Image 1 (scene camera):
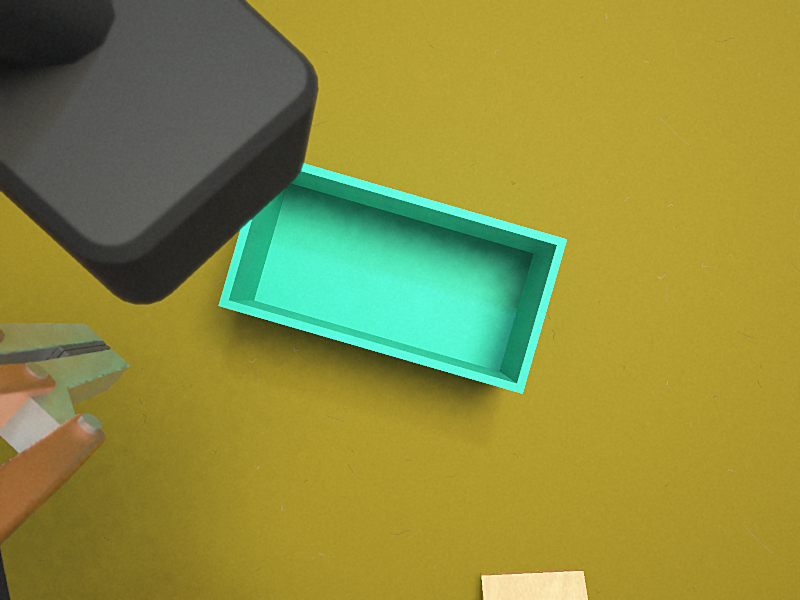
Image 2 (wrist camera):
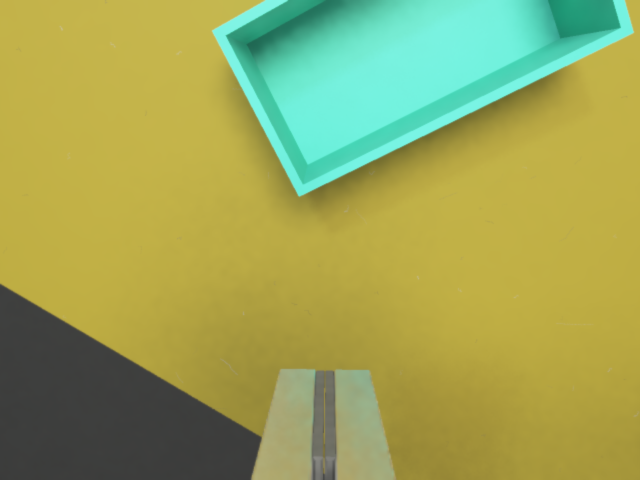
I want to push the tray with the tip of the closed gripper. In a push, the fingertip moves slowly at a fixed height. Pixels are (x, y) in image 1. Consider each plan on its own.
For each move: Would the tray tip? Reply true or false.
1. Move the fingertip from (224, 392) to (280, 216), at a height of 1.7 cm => false
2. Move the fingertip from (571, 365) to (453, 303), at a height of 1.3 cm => false
